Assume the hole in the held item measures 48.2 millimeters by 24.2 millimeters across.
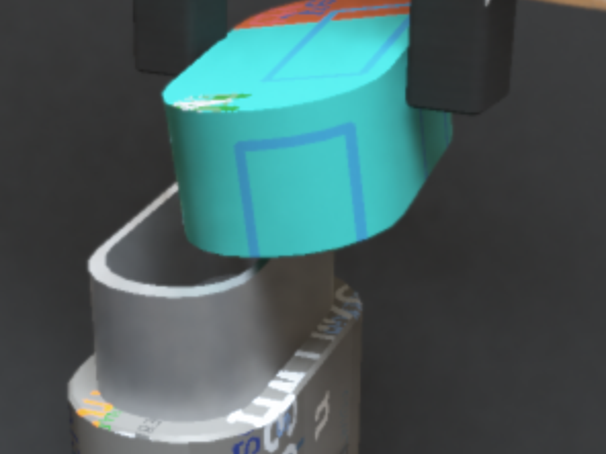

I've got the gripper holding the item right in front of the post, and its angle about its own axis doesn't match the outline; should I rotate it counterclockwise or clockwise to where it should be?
Rotate it 4.2° clockwise.
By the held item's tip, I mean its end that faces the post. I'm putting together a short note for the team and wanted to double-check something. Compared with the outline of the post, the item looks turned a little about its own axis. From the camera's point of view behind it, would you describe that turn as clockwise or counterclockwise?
Counterclockwise
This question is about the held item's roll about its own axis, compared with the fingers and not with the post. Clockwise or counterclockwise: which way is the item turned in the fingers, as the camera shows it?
counterclockwise
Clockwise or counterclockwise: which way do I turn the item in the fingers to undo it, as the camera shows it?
clockwise
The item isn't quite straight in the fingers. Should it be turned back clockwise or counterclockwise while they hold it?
It should be turned back clockwise, 12.0 degrees.
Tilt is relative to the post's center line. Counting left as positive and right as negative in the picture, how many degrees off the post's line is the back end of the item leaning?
6.8°
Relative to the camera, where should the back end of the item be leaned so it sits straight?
Toward the camera
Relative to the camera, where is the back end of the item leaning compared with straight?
Away from the camera
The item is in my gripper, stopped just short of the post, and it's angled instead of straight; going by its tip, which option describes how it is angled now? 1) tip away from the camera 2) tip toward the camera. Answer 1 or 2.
2
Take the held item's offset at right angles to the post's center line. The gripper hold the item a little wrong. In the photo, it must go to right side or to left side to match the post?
Left side
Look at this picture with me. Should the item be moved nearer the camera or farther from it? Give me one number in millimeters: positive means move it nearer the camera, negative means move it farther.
+6.9 mm
